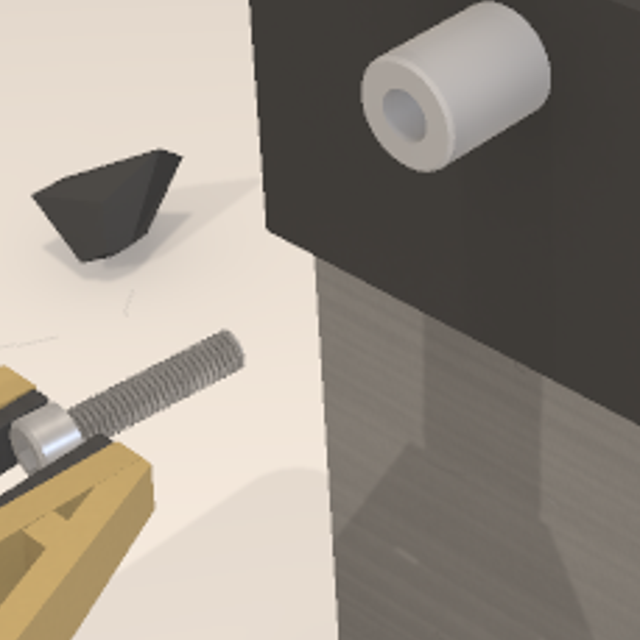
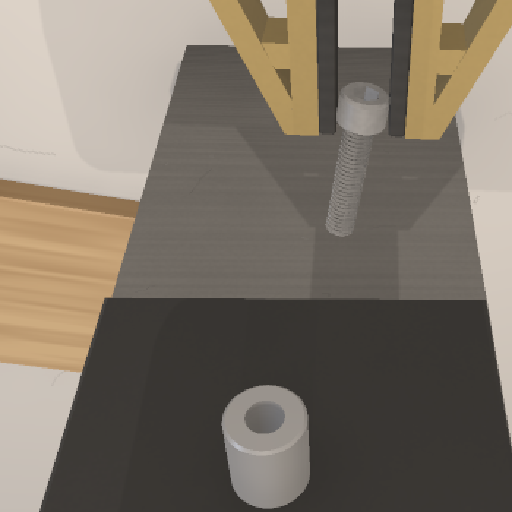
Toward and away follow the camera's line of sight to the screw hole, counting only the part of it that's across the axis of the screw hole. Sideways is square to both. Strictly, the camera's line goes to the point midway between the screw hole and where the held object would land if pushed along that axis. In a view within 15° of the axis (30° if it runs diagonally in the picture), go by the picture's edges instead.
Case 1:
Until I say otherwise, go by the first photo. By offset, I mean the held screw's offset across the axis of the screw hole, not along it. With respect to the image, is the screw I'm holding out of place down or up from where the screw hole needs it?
down
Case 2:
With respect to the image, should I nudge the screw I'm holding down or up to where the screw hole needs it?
up
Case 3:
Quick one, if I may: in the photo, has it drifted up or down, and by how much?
Down, 10 mm
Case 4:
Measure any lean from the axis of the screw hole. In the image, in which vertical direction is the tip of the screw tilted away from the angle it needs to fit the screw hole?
Down
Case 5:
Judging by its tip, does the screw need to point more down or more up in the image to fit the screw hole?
up
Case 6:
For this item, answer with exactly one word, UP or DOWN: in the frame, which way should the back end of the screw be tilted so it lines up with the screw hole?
DOWN
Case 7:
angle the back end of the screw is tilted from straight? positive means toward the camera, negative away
-8°
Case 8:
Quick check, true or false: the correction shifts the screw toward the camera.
True
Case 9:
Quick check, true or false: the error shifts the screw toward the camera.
False
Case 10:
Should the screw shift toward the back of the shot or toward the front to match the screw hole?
Toward the front
